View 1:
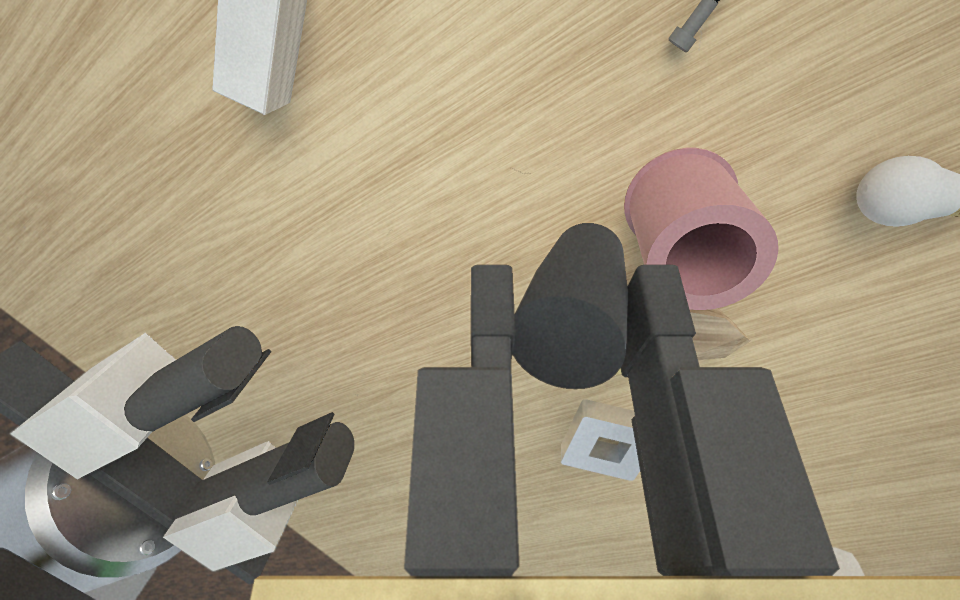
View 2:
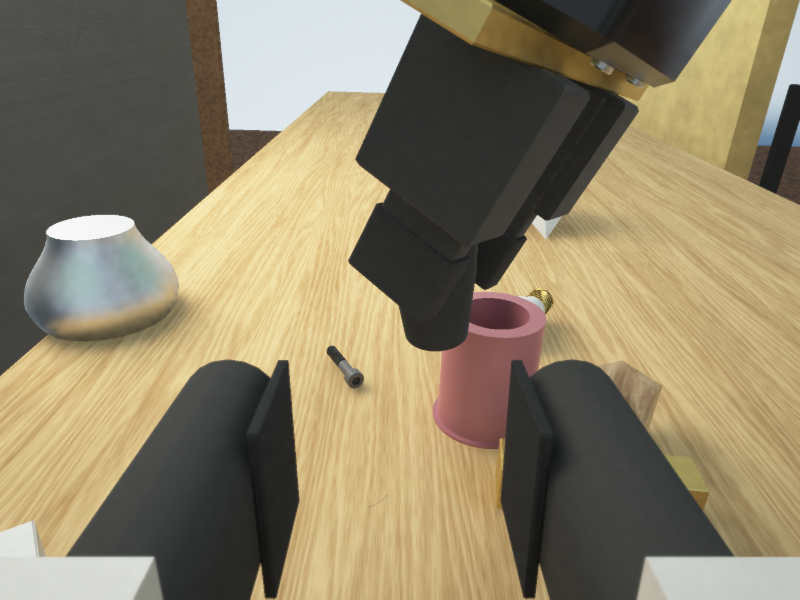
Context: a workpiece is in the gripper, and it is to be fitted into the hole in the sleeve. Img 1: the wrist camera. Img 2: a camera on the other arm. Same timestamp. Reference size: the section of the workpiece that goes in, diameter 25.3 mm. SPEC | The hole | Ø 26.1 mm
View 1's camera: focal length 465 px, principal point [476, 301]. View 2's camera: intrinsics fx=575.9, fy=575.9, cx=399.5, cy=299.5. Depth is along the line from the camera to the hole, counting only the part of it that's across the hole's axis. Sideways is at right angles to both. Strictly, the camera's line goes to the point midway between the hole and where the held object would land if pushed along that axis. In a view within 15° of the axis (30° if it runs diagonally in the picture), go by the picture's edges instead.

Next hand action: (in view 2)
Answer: Swing the workpiece's rear end 4° right and 9° away from the camera, pivoting on its tip. Shift the workpiece 19.4 mm right and 33.1 mm away from the camera. Then guide it straight in.
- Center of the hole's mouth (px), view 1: [710, 261]
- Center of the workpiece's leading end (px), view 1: [588, 253]
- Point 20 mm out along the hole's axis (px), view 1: [728, 297]
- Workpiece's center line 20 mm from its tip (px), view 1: [579, 288]
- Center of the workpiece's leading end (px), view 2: [436, 331]
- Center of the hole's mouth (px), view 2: [494, 312]
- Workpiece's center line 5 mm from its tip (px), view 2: [435, 319]
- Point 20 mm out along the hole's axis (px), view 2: [500, 263]
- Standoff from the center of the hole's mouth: 7.9 mm
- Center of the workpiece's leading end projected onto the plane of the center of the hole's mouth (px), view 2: [435, 352]
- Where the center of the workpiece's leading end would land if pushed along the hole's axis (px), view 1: [587, 241]
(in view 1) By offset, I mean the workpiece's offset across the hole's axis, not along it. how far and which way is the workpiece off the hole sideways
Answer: 32.7 mm left
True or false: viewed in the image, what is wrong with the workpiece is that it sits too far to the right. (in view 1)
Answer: False
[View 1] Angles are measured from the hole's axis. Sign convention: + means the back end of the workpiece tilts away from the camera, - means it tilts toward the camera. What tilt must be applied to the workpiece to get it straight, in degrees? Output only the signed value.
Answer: +4
